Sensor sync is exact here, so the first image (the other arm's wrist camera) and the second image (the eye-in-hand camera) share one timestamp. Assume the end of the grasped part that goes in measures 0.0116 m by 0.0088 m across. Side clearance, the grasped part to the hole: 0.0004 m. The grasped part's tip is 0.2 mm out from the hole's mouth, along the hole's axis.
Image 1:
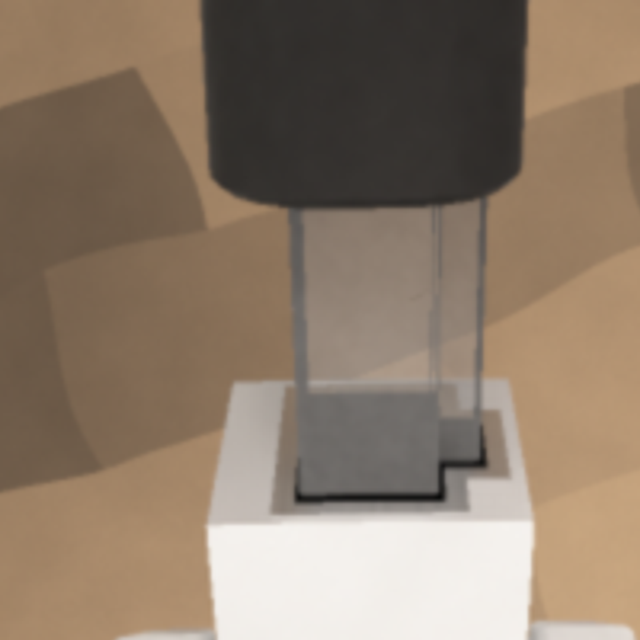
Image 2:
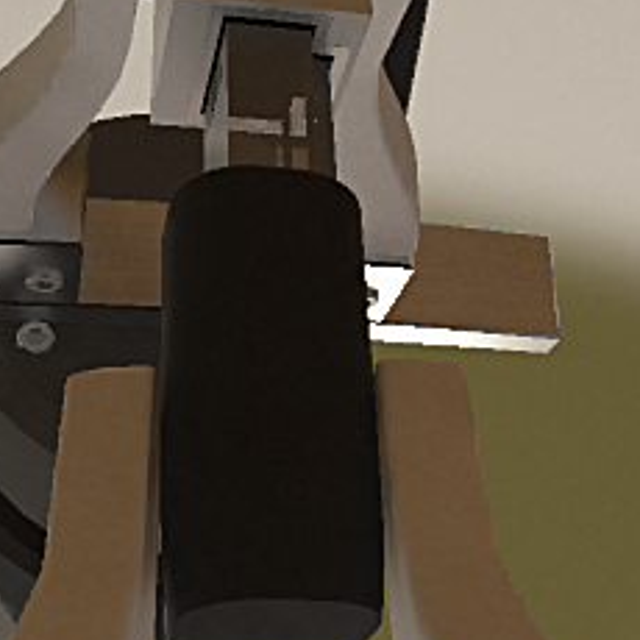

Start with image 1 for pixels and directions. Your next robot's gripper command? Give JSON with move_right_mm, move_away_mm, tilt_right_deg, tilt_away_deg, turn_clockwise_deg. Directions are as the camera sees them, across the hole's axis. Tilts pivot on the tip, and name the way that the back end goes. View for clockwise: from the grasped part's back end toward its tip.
{"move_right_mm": 0.1, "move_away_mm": 0.1, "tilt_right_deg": 0, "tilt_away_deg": 0, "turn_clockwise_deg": 0}
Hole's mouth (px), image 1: (370, 444)
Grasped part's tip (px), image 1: (369, 442)
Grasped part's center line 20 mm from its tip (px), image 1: (365, 61)
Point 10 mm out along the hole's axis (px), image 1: (368, 263)
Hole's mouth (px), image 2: (256, 70)
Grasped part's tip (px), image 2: (255, 72)
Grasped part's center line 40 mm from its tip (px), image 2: (270, 533)
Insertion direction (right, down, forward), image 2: [-0.05, -0.95, 0.32]
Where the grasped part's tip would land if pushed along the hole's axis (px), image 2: (255, 71)
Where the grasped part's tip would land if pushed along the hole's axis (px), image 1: (369, 444)
